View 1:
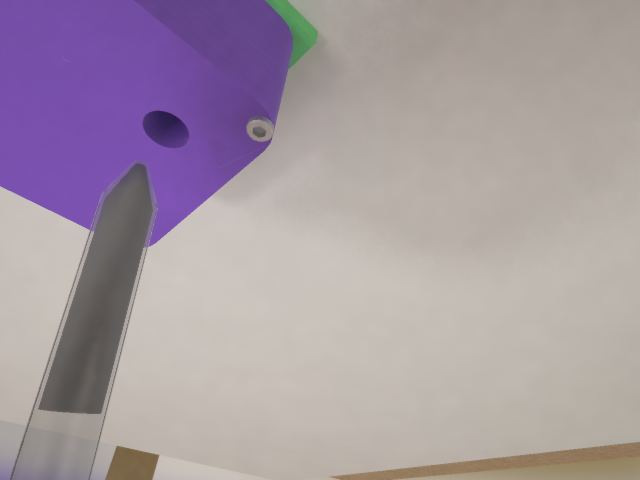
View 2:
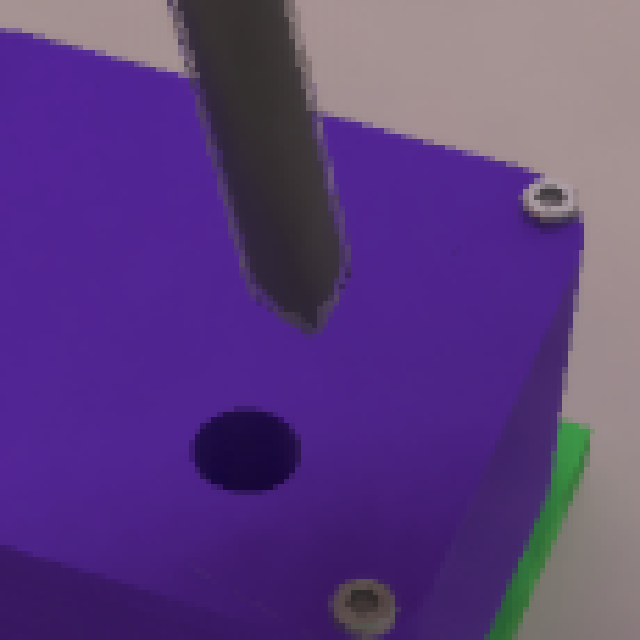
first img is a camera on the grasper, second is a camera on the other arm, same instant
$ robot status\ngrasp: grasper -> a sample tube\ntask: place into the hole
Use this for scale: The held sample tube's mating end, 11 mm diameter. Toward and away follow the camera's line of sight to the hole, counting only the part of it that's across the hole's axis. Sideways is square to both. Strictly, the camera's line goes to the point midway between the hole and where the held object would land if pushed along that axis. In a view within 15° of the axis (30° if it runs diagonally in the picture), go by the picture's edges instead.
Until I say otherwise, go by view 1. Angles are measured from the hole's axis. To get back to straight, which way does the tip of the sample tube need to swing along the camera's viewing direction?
Away from the camera
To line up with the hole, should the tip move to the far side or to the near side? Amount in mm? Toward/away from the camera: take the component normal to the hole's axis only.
6.4 mm to the far side
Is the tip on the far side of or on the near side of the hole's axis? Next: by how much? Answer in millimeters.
6.4 mm to the near side
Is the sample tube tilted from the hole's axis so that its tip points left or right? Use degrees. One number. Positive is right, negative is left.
-8
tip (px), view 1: (141, 163)
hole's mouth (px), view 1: (166, 130)
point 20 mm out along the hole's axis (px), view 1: (139, 184)
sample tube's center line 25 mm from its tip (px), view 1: (111, 269)
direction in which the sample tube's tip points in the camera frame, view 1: [0.04, -0.90, 0.44]
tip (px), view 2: (311, 325)
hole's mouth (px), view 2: (246, 450)
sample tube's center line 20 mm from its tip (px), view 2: (281, 204)
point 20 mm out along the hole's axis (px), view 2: (248, 324)
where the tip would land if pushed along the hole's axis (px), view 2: (307, 448)
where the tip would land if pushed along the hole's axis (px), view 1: (167, 110)
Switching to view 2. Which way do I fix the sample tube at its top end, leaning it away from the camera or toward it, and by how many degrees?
Away from the camera, 7°
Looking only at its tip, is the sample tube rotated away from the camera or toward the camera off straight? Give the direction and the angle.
Away from the camera, 7°
